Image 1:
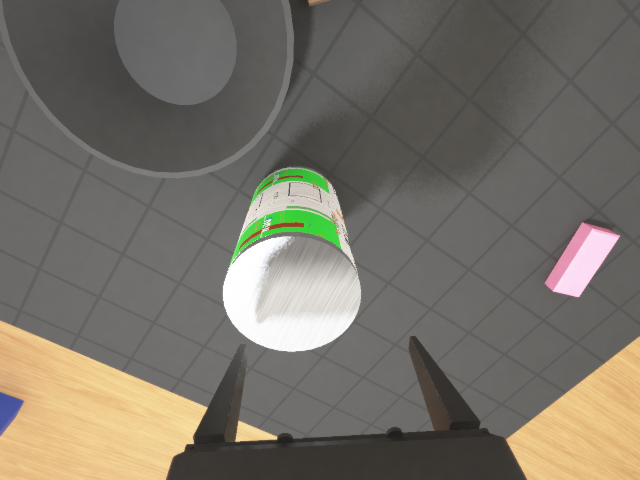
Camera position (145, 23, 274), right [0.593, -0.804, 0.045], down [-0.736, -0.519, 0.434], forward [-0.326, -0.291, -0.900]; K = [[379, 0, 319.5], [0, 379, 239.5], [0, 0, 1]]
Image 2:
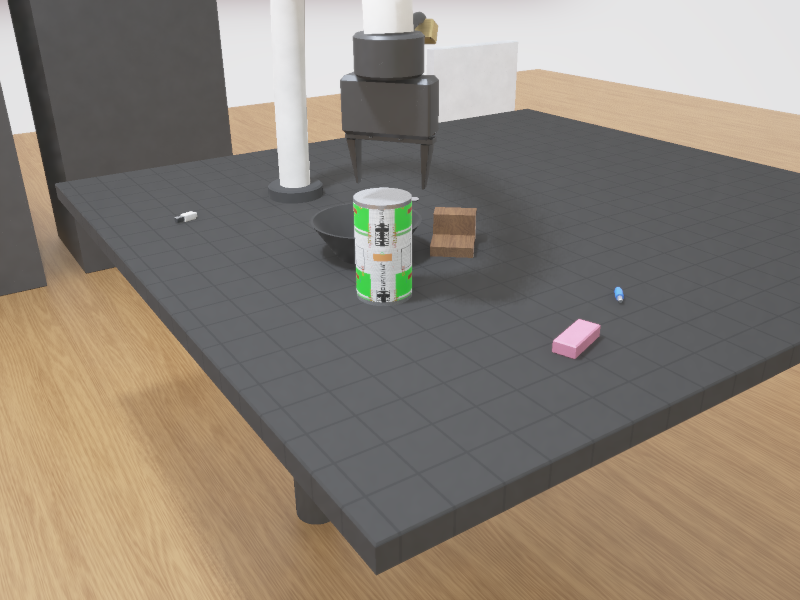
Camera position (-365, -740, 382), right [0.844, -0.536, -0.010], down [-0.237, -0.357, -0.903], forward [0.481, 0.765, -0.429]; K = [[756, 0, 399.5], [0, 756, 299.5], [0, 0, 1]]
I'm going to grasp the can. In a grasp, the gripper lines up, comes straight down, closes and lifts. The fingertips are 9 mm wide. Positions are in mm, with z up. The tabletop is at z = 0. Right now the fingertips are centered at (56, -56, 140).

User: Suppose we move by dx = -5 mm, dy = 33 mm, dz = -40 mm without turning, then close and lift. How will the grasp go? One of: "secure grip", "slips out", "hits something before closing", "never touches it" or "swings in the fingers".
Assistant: hits something before closing

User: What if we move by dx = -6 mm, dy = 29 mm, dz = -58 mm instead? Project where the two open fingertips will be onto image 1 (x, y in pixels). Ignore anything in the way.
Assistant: (211, 263) and (340, 258)

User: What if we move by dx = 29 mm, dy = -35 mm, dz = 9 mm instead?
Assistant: (348, 357) and (516, 349)

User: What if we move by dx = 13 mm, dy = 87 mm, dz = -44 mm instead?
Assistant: (115, 189) and (270, 184)

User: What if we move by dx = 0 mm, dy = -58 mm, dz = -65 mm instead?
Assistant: (336, 319) and (448, 314)

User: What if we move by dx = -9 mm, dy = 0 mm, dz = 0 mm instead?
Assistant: (236, 361) and (396, 354)

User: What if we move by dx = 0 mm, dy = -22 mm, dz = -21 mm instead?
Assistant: (287, 339) and (429, 333)

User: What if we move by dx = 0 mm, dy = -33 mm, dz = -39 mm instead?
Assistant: (305, 328) and (434, 322)

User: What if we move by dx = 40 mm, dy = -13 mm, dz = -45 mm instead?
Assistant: (318, 253) and (454, 248)
